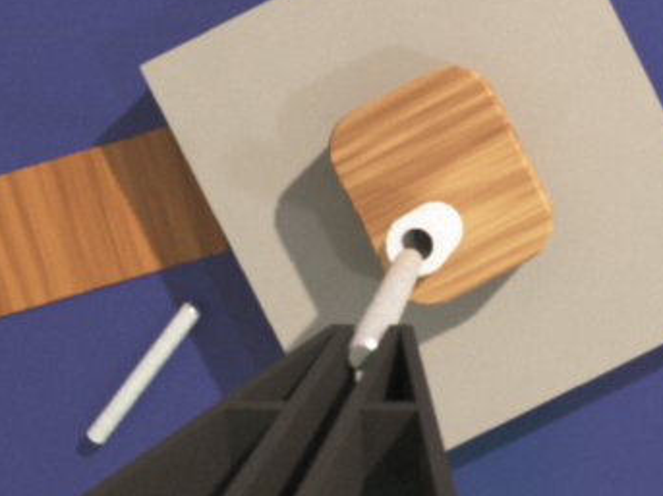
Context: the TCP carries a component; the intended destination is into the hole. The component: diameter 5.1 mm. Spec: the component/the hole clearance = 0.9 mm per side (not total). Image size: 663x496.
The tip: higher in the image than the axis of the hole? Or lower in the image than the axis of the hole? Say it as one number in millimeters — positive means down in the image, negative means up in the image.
+1.1
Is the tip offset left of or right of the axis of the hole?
right
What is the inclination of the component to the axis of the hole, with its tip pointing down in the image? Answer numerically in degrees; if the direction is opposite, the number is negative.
-10.7
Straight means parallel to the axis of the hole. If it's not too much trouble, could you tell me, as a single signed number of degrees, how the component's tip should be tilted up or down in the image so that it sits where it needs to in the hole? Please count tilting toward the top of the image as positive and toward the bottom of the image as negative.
-10.7°
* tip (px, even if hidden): (408, 261)
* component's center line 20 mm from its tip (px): (389, 301)
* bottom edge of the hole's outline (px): (416, 263)
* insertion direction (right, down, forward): [0.01, -0.03, 1.00]
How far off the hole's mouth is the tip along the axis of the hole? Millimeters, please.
Hard to tell from nearly end-on: about 5 to 26 mm. A look from the side would help.
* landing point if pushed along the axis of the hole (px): (419, 250)
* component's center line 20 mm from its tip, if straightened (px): (389, 278)
